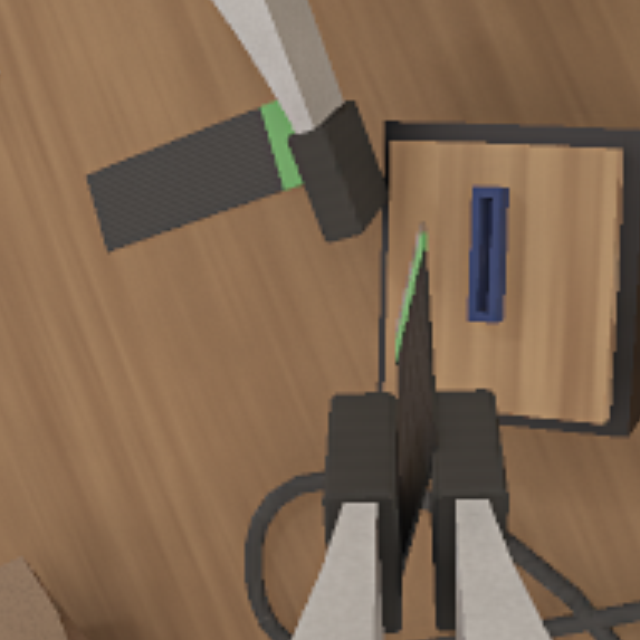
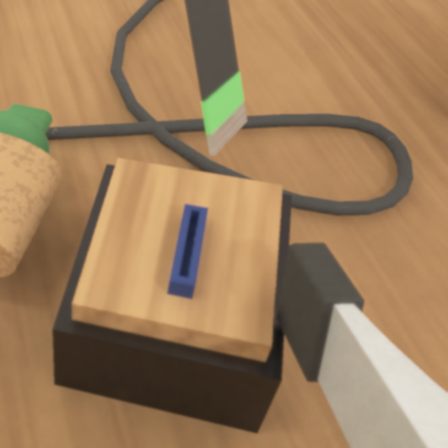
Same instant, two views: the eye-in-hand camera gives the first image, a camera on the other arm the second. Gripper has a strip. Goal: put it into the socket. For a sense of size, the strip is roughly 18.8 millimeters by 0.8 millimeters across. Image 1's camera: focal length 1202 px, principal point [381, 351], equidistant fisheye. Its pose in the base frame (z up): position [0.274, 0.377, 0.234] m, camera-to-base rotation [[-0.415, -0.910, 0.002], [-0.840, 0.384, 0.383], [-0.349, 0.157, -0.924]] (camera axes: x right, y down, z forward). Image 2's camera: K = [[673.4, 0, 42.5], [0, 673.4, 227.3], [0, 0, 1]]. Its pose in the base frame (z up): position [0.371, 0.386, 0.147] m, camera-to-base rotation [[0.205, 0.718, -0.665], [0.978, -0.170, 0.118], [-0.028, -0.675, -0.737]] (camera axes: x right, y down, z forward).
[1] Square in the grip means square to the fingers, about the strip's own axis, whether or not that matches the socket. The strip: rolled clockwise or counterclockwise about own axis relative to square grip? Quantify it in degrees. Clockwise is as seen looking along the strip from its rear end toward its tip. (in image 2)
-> Clockwise, 13°

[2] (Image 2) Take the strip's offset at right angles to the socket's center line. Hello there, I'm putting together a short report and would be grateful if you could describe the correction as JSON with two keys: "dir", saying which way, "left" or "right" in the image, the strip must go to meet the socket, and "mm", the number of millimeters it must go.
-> {"dir": "left", "mm": 3}

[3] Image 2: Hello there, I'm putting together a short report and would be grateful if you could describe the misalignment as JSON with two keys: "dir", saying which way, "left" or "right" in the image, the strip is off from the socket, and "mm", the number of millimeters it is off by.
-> {"dir": "right", "mm": 3}

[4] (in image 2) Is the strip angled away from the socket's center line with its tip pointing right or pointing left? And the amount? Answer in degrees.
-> Right, 20°

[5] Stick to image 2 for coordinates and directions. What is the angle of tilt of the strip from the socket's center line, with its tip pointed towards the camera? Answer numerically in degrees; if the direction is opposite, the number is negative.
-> 20

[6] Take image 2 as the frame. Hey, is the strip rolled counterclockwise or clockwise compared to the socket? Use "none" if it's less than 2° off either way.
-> Clockwise

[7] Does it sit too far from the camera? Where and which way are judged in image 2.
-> Yes.

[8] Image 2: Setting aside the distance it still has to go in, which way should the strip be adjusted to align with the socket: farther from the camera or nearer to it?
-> Nearer
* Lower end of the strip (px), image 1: [410, 277]
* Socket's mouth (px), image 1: [484, 255]
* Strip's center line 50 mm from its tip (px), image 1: [416, 472]
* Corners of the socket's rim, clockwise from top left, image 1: [481, 197], [491, 197], [487, 312], [477, 311]
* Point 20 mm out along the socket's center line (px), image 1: [449, 265]
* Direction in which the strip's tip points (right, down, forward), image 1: [0.01, -0.50, 0.87]
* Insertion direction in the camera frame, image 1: [0.35, -0.16, 0.92]
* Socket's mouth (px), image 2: [190, 241]
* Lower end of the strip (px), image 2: [229, 137]
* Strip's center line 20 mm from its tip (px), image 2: [212, 30]
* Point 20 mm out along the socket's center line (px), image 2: [203, 174]
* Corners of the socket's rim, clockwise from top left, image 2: [191, 209], [199, 210], [188, 276], [179, 274]
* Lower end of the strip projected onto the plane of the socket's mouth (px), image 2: [206, 240]
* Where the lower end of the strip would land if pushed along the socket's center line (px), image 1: [465, 261]

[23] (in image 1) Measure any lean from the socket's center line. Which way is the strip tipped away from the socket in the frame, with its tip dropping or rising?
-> rising

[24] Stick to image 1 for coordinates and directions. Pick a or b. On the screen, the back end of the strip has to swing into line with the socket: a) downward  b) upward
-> b
